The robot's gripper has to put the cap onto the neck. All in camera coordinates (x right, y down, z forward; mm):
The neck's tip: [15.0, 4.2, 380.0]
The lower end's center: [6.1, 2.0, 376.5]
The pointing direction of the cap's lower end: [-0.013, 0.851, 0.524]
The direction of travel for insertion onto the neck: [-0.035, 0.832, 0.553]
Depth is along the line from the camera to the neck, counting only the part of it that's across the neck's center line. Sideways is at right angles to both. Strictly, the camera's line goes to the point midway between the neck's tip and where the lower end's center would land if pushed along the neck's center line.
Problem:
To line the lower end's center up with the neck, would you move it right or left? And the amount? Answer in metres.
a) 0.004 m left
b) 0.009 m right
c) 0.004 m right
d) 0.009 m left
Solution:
b
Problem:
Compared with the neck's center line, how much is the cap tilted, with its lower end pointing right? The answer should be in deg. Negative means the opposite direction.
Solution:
1
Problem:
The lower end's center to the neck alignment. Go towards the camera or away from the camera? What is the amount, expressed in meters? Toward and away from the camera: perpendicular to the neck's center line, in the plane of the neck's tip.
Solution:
0.002 m away
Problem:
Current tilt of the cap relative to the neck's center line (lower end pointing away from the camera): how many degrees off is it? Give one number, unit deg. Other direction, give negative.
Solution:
-2
